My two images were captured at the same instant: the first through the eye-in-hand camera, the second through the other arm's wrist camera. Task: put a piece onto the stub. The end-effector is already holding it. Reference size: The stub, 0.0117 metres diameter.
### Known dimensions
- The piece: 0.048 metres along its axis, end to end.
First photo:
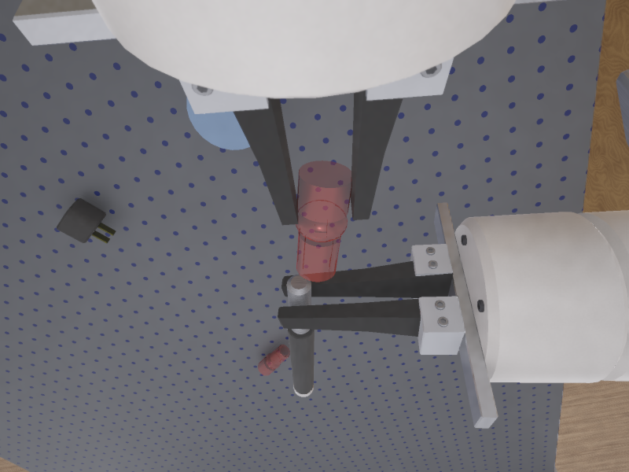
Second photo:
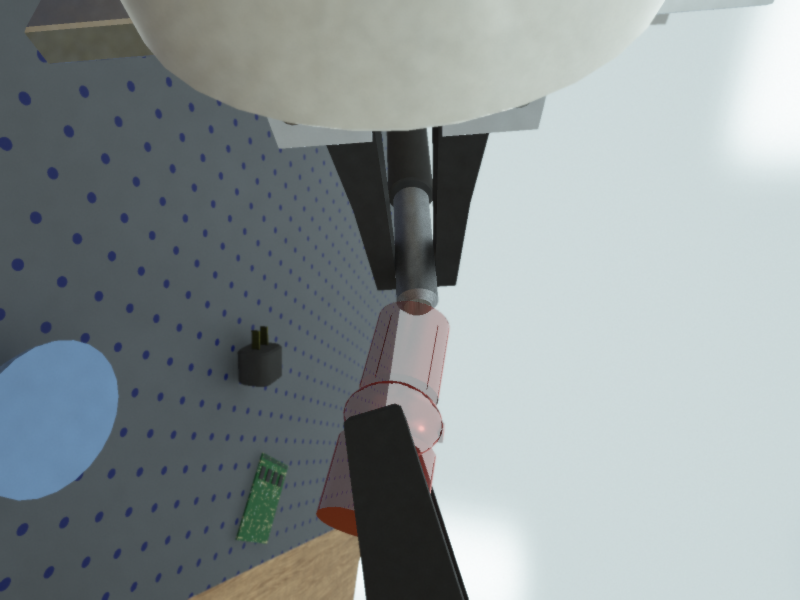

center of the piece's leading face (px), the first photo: (316, 268)
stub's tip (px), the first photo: (298, 282)
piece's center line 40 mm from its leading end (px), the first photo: (324, 191)
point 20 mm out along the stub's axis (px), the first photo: (297, 257)
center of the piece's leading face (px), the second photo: (413, 323)
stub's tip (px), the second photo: (417, 307)
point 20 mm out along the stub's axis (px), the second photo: (421, 372)
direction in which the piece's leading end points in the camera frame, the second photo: [0.19, -0.76, 0.62]
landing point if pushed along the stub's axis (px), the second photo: (412, 289)
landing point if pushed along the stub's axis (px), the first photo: (315, 281)
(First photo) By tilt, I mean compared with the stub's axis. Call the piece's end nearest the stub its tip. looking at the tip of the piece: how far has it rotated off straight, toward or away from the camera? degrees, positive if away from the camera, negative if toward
-12°
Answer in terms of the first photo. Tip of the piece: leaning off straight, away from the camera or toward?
Toward
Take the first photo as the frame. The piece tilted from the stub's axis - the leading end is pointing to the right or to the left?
left
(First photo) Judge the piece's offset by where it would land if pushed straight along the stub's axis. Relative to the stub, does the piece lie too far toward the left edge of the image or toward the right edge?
It lies too far toward the right edge.
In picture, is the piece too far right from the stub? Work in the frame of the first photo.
Yes
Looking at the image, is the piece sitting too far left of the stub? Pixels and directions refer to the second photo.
Yes
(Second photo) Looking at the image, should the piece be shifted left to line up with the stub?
No
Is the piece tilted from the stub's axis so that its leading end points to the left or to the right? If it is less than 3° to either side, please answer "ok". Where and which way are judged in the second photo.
right
